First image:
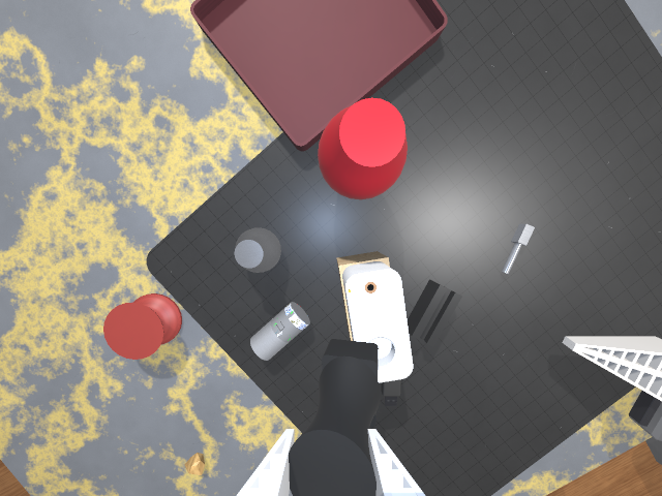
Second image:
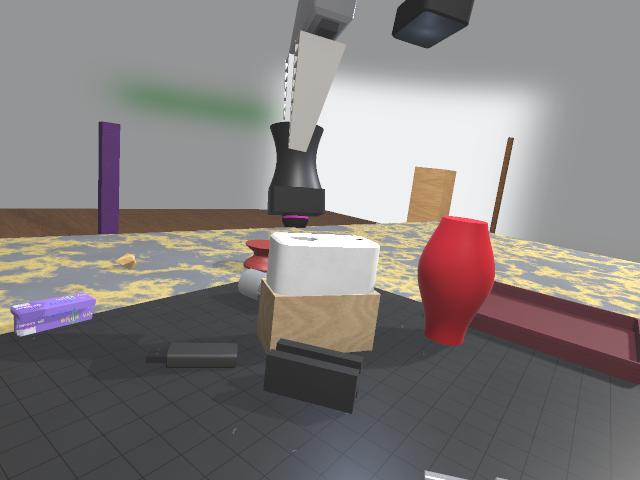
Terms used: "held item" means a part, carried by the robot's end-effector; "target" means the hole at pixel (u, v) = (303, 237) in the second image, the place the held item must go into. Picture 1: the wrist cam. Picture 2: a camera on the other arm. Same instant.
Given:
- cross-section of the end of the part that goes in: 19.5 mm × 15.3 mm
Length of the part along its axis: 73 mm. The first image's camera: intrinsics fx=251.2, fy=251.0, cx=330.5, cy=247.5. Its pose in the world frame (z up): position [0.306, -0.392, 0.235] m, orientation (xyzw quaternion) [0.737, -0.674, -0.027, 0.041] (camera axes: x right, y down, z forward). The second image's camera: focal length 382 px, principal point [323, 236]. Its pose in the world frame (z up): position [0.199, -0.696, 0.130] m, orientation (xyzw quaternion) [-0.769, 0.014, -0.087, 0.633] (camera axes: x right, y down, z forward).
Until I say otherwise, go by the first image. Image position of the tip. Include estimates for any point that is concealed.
[355, 361]
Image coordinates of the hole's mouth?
[380, 352]
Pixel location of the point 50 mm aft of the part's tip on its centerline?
[341, 426]
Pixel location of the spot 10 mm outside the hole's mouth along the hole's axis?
[383, 361]
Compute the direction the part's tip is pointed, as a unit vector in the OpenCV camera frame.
[0.22, -0.14, 0.97]
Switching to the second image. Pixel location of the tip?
[295, 227]
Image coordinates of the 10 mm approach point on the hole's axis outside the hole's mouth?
[305, 223]
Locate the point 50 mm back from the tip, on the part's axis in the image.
[296, 160]
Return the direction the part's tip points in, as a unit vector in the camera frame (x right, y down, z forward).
[-0.02, 1.00, -0.03]
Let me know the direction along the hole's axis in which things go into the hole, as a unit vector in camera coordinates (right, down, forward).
[-0.12, 0.98, 0.18]
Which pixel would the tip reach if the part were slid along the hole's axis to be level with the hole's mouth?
[294, 232]
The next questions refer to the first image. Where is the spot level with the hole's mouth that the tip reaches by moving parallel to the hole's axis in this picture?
[354, 358]
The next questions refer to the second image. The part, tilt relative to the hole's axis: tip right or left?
right
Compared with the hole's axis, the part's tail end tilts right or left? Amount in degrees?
left, 5 degrees
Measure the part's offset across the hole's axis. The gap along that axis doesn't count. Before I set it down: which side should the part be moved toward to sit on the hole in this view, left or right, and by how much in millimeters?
Right, 6.9 millimeters
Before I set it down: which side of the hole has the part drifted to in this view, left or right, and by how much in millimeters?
Left, 6.9 millimeters
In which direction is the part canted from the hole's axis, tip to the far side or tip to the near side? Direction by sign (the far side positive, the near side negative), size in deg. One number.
-13
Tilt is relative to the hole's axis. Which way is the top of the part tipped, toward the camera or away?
away
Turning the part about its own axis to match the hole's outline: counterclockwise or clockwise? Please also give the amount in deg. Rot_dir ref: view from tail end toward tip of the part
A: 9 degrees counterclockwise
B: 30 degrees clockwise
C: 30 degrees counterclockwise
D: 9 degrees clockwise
A
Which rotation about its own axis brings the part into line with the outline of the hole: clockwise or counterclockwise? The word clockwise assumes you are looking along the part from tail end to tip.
counterclockwise
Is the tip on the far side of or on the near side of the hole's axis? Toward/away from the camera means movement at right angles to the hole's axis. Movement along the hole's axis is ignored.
far side
